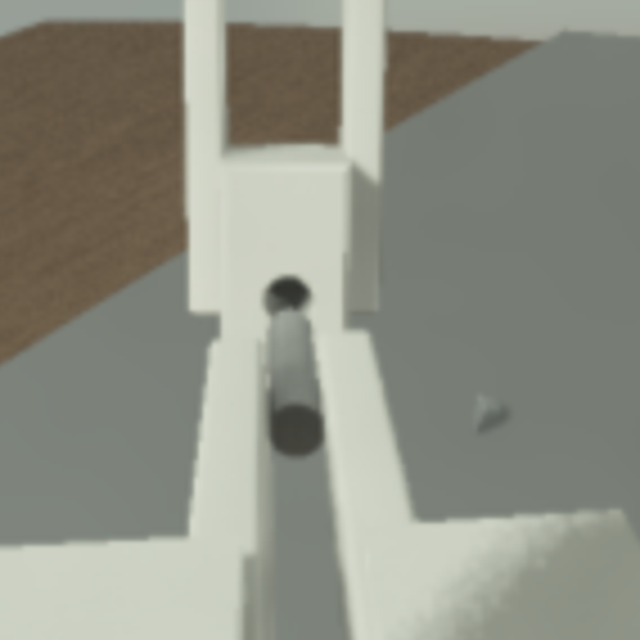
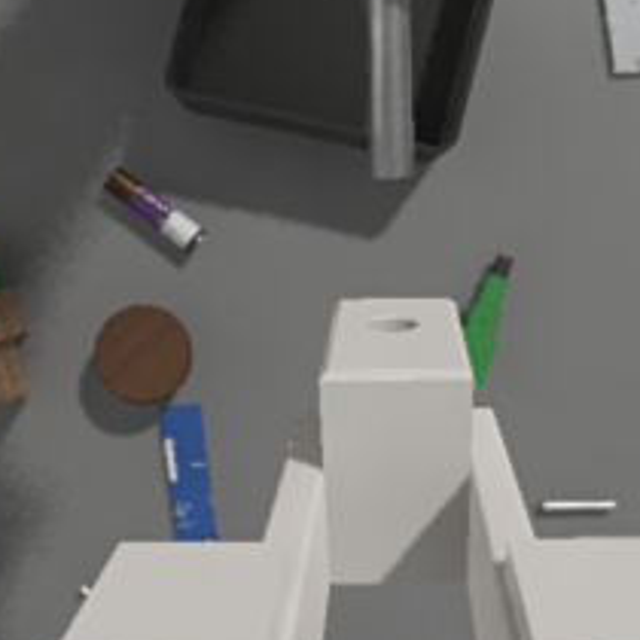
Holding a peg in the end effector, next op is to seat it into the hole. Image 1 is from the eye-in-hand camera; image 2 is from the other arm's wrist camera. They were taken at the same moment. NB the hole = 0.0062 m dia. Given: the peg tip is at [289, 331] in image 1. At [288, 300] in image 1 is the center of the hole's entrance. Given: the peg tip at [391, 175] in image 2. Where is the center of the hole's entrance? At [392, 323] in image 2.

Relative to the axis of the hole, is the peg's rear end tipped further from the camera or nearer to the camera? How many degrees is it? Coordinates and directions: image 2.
2.4 deg further
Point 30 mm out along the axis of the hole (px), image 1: [291, 361]
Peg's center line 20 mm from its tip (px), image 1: [293, 388]
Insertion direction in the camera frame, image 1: [-0.01, -0.31, 0.95]
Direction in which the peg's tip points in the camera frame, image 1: [-0.02, -0.36, 0.93]
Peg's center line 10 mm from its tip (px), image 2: [389, 91]
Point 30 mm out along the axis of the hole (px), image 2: [389, 77]
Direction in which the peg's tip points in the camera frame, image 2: [0.02, 0.90, 0.43]
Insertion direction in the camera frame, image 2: [0.01, 0.88, 0.47]
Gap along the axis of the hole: 18 mm
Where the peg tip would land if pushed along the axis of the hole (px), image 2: [393, 324]
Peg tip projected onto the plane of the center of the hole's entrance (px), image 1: [287, 297]
